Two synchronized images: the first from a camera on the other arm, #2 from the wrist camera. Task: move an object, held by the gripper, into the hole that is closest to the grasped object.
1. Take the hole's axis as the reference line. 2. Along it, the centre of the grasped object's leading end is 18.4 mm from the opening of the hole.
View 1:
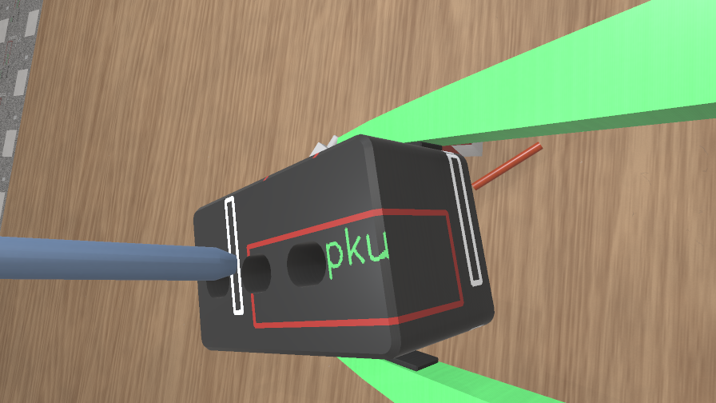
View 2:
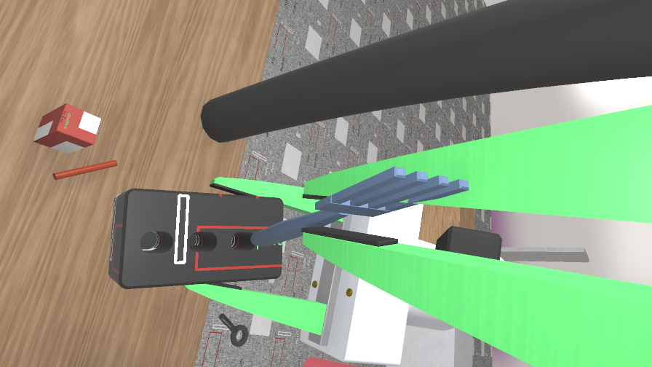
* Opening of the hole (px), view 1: [305, 264]
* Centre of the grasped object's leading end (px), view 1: [232, 264]
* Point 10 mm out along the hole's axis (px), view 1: [268, 267]
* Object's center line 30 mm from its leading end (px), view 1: [45, 259]
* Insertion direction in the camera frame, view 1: [0.70, 0.03, 0.71]
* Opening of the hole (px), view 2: [243, 241]
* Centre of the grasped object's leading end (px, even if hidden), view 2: [259, 240]
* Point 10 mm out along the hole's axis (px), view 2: [251, 242]
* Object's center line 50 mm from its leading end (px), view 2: [295, 227]
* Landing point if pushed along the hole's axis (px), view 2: [243, 239]
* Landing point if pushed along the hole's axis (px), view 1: [305, 258]
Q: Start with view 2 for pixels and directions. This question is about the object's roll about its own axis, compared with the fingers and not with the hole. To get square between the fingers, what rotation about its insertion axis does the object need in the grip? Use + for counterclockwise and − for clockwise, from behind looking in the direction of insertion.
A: 7°
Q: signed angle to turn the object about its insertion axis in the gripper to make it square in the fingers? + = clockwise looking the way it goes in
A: -7°
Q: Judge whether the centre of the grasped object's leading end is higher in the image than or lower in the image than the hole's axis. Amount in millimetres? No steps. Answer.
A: Higher, 1.3 mm
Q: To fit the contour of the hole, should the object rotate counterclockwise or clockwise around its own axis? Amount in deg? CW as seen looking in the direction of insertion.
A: Counterclockwise, 6 deg
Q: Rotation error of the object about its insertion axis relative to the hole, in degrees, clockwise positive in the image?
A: +6
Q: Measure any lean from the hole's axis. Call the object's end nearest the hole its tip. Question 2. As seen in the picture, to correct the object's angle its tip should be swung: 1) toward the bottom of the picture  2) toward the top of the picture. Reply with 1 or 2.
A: 2
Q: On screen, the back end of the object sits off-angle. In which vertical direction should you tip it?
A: Down
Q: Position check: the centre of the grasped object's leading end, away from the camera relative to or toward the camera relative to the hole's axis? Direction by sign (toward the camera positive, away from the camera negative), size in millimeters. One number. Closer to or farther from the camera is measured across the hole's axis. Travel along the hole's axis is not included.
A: -0.1
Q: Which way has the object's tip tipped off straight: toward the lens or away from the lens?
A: Away from the lens, by 11°.
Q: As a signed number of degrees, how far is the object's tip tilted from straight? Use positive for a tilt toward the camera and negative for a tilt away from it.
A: -11°
